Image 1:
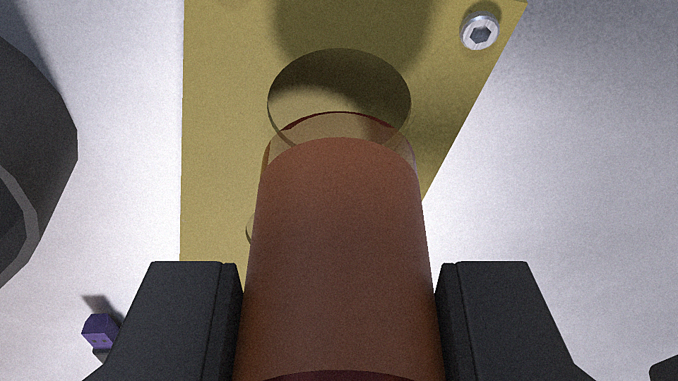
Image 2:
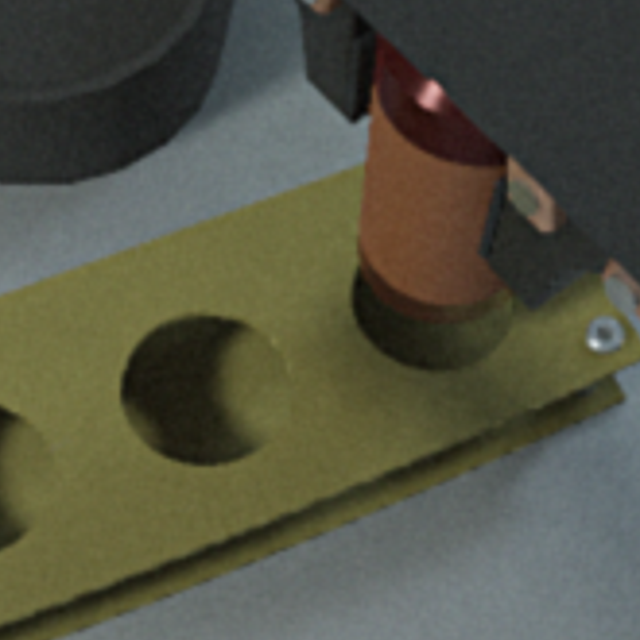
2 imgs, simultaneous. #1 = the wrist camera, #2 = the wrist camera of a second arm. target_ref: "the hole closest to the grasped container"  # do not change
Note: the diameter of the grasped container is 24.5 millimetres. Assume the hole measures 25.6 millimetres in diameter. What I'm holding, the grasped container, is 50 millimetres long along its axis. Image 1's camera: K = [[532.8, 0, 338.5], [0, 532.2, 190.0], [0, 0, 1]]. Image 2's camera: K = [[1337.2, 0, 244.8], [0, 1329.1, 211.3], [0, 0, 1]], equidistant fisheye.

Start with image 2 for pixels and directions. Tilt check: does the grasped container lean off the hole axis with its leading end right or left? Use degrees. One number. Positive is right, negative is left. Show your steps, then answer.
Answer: Leading end at [440, 256]
30 mm back along its center line: [465, 134]
If it were straight, that would be at [465, 134]
The difference has a component of 0.1 px left
At about 7.88 px/mm, that's 0.1 / 7.88 = 0.0 mm
Its rear end leans asin(0.0 / 30) = 0° that way
So: 0

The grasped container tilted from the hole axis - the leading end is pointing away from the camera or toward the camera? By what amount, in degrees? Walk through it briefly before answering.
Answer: If it were straight, the grasped container would be seen about 32° from end-on
It's seen about 32° from end-on
Its rear end leans 32 - 32 = 0°
So: 0 degrees

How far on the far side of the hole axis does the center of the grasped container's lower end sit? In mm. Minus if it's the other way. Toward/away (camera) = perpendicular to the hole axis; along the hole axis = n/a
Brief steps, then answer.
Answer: Image 2: leading end at [440, 256], hole at [433, 297]
Image 1: leading end at [339, 161], hole at [339, 110]
Let g be the gap along the axis, d the offset away from image 2's camera, and s the offset to the right in image 2
s ≈ -0.3 mm
In image 2 it looks 6.0 mm out along the axis: 0.5 g + 0.86 d = 6.0
In image 1 it looks 8.3 mm out along the axis: 0.64 g - 0.6 d - 0.48 s = 8.3
Solving: g = 12.5 mm, d = -0.3 mm
So: -0.3
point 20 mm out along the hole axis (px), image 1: [339, 194]
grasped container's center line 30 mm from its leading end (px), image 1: [339, 331]
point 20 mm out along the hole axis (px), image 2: [448, 227]
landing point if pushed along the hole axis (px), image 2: [431, 298]
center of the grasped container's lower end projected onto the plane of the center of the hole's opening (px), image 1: [339, 112]

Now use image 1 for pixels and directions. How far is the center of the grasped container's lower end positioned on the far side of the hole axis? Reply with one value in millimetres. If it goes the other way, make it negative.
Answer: 0.4

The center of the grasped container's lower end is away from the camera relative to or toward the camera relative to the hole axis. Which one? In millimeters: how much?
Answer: away, 0.4 mm
